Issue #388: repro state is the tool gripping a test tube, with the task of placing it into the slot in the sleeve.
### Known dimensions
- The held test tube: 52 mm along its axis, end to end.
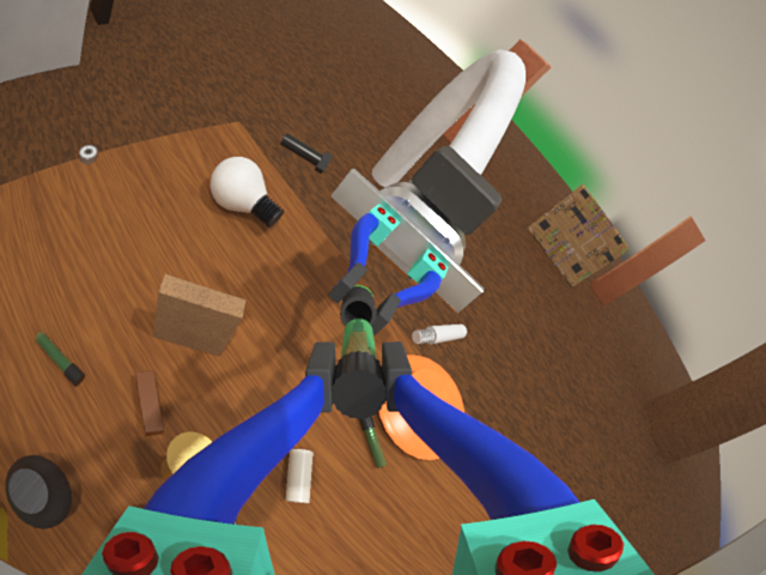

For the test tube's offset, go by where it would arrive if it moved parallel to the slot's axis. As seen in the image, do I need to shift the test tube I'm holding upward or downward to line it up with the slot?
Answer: upward
